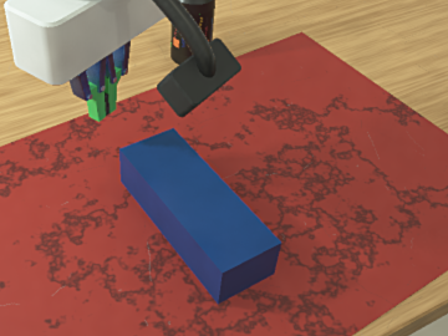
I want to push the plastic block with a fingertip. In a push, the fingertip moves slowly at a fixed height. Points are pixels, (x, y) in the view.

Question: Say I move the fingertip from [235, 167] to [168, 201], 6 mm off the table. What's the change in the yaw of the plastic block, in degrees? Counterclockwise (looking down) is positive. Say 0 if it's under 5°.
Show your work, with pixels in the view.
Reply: In the view, it goes mostly left.
The center of mass is at [194, 209]. Projected to the push's height, it's at [193, 220].
The push's line passes above the center of mass.
Pushing left, above the center of mass, turns it counterclockwise.
Answer: 38
